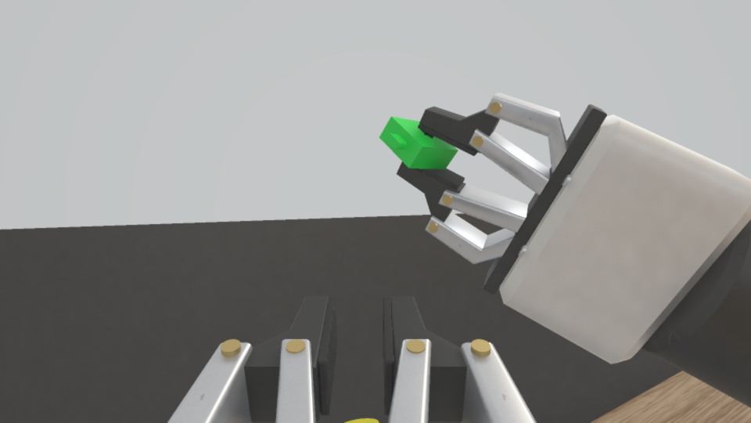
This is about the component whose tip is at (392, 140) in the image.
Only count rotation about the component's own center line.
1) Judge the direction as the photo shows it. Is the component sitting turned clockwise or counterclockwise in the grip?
clockwise

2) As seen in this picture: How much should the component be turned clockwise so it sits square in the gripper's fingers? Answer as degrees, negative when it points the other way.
-8

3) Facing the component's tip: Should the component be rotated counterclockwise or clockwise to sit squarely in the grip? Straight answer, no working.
counterclockwise
